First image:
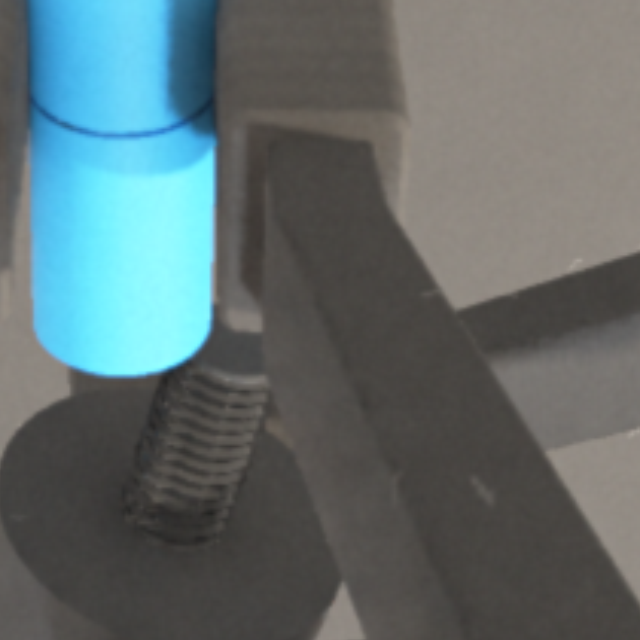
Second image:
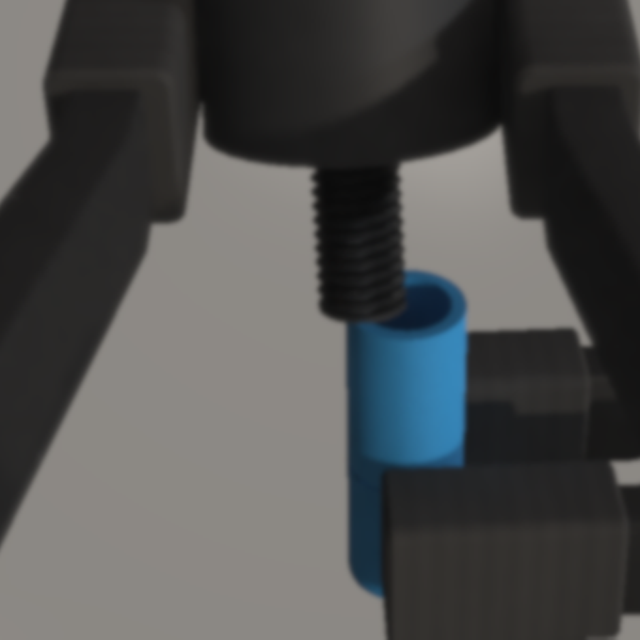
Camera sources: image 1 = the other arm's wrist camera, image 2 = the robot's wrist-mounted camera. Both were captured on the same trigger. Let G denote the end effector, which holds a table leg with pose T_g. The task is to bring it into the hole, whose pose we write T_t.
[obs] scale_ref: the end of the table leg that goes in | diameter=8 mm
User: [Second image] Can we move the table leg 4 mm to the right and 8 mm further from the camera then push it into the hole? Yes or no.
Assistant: No. Swing the table leg's rear end 3 degrees to the right and 14 degrees nearer to the camera, pivoting on its tip. Then make that move, and slide it straight in.
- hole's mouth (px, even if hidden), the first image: [121, 318]
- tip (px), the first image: [235, 338]
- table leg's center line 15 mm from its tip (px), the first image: [179, 496]
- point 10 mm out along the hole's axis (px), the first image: [121, 437]
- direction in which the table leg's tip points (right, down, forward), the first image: [0.24, -0.79, -0.56]
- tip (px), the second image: [362, 307]
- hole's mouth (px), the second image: [406, 303]
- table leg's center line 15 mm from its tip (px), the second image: [354, 143]
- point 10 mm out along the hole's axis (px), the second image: [406, 212]
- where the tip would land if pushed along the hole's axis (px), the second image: [363, 354]
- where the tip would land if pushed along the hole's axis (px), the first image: [237, 279]
